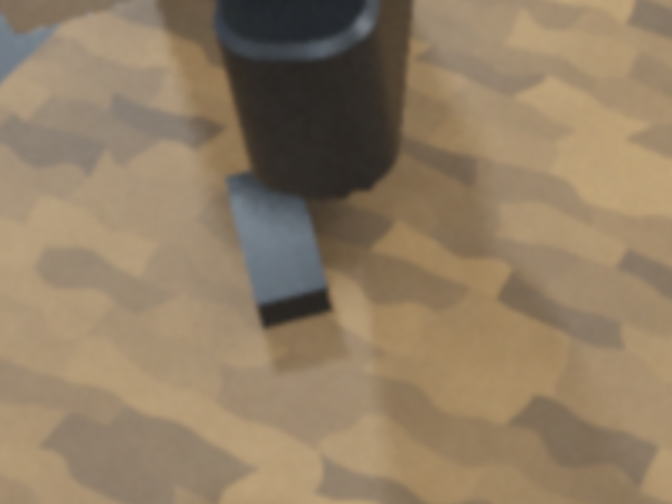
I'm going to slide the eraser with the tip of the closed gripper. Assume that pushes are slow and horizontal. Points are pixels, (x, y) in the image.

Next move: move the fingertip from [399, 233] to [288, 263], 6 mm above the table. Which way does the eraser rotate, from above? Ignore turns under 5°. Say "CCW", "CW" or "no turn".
CW
